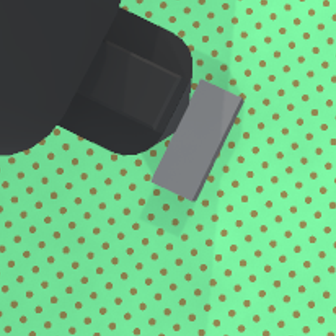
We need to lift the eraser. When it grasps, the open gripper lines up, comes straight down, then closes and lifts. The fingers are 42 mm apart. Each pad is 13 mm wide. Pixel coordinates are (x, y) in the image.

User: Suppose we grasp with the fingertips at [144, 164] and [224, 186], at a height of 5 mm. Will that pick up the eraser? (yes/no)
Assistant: yes
